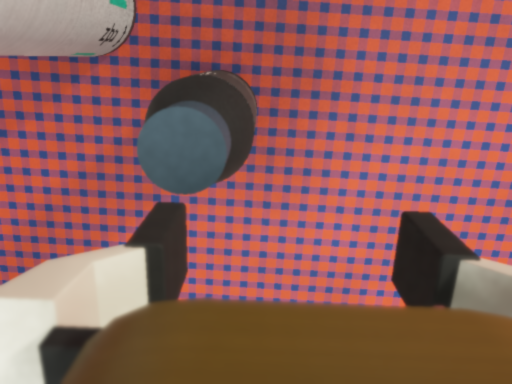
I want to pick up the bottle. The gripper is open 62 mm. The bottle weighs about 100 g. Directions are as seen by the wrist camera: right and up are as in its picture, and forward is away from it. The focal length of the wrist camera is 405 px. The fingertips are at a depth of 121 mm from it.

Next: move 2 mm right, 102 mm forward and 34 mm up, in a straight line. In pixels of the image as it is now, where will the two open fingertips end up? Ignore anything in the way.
[222, 156] and [335, 160]

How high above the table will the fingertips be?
22 mm

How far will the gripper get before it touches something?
About 13 mm
